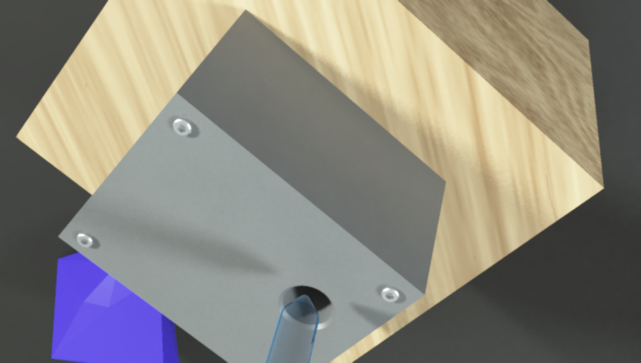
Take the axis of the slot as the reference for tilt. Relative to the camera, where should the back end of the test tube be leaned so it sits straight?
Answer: Away from the camera
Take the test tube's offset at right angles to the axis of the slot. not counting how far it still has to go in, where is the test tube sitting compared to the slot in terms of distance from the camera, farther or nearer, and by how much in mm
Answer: nearer, 9.2 mm
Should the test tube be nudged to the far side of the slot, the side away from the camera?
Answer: Yes
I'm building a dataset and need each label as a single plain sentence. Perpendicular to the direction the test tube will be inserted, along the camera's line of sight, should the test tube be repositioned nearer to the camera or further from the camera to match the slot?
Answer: It should be repositioned further from the camera.
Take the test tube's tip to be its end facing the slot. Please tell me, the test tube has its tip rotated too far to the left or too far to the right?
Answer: Too far to the left.
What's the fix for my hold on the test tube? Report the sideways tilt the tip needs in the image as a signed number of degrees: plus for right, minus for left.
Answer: 3°
